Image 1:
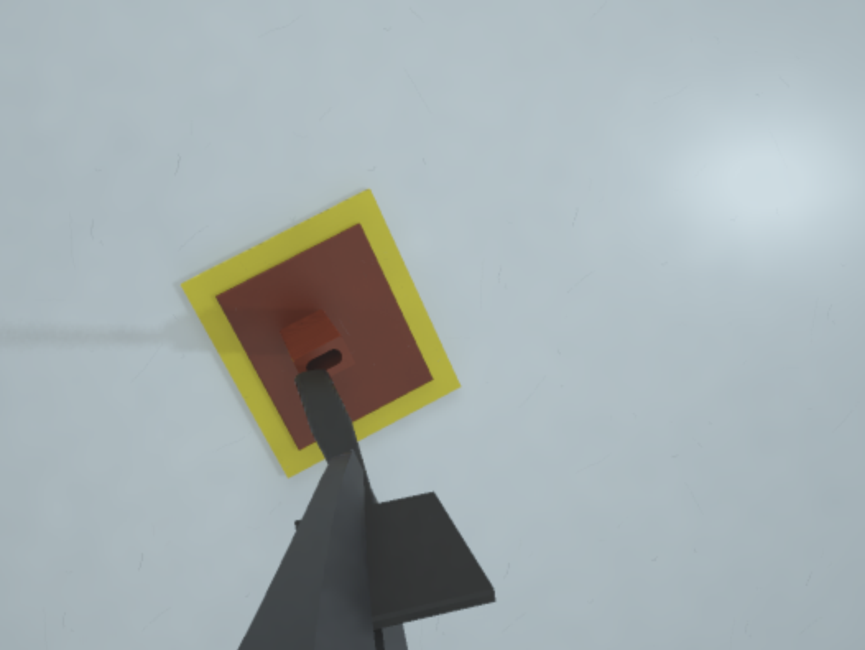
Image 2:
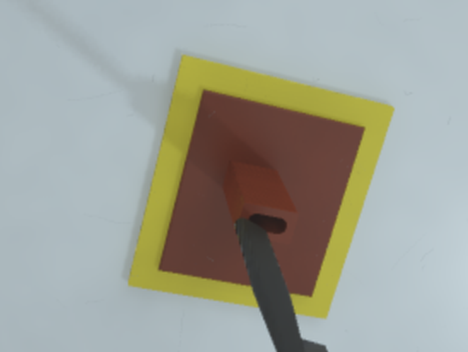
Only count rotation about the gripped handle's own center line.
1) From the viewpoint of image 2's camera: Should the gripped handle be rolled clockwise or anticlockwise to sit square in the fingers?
Anticlockwise
